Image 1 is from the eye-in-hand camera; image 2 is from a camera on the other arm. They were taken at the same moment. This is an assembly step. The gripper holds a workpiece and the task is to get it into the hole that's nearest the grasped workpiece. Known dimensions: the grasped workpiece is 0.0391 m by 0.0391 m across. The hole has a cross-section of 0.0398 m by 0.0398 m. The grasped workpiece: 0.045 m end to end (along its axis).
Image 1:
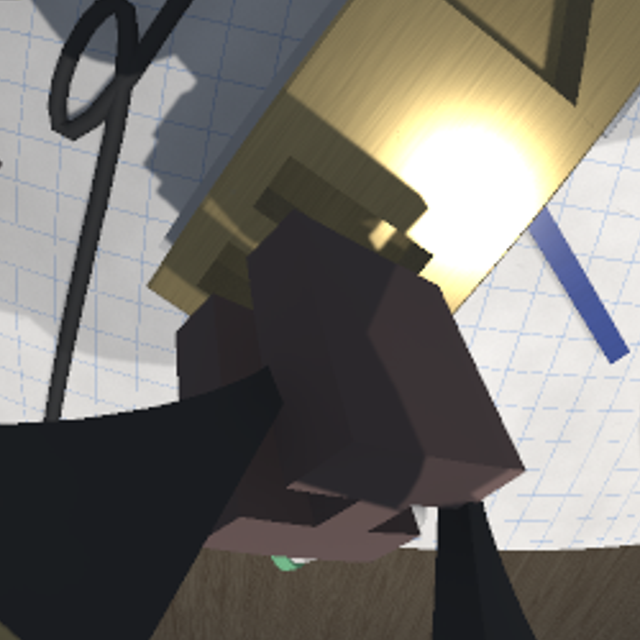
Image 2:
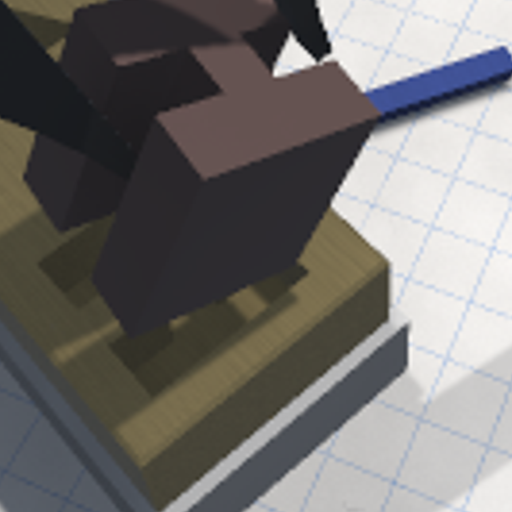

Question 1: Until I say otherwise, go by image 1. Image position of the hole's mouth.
(312, 273)
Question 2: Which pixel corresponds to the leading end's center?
(308, 311)
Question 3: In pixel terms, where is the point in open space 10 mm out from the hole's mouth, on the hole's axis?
(310, 293)
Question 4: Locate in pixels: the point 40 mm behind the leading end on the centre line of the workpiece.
(355, 488)
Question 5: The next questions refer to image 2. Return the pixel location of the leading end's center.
(161, 223)
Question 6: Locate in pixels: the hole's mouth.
(172, 268)
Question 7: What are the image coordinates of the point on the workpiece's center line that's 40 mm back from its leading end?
(222, 83)
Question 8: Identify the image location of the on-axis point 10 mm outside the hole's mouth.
(166, 243)
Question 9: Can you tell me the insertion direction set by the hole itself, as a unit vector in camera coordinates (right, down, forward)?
[0.02, 0.61, 0.79]
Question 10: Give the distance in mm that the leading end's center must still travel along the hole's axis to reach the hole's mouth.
18 mm
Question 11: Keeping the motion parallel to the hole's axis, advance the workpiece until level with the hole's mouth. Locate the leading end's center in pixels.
(172, 268)
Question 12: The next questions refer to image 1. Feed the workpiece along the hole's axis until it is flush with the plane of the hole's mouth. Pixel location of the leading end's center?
(313, 273)
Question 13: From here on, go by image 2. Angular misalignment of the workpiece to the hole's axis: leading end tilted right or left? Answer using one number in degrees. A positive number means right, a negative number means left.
-23.4
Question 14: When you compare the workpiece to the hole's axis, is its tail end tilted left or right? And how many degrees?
right, 23.4°
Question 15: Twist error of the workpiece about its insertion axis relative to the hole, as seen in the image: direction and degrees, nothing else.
clockwise 4.2°
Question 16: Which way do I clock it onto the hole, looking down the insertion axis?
Counterclockwise
